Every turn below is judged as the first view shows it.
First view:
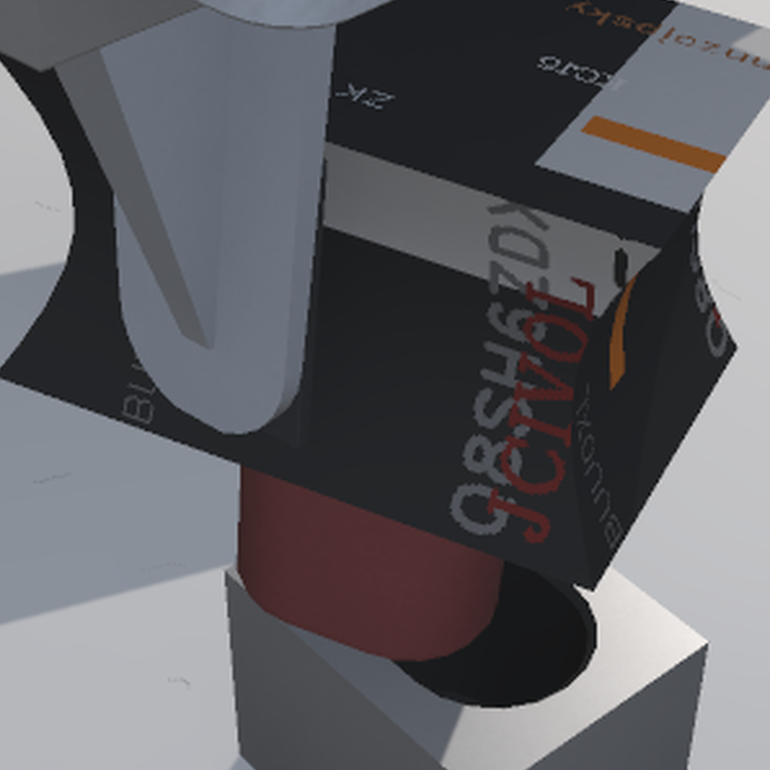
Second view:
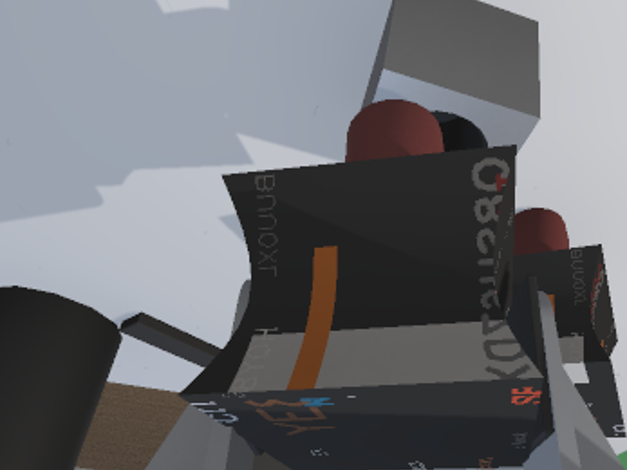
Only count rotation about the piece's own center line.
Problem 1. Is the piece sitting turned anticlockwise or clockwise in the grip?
anticlockwise

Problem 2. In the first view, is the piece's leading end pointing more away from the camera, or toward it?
away

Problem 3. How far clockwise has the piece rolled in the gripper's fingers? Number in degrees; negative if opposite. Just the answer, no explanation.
-13
